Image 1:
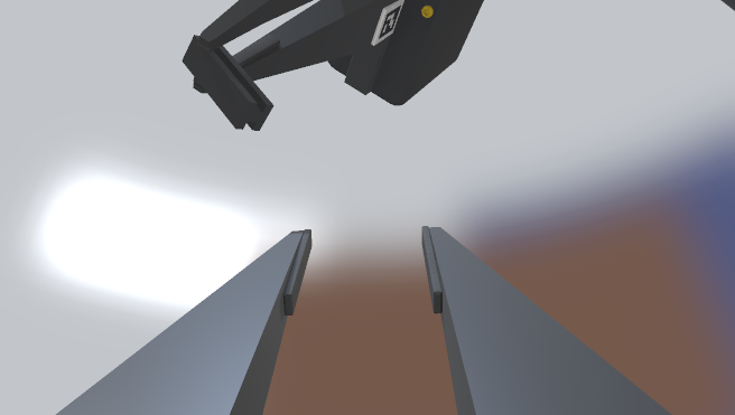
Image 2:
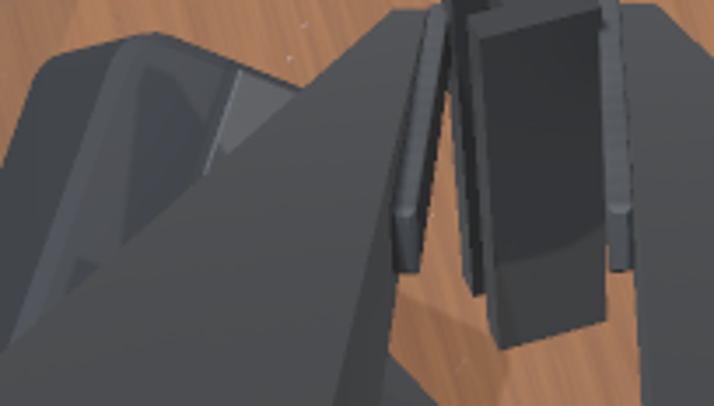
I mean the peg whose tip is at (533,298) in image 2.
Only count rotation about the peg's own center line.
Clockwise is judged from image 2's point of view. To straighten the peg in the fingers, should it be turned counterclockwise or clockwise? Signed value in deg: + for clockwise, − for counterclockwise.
20.4
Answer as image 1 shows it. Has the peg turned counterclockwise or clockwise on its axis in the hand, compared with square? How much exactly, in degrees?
20.4° clockwise
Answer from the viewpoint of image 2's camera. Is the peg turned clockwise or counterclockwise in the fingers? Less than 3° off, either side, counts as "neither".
counterclockwise
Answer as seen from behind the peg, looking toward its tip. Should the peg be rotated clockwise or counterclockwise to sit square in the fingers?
clockwise
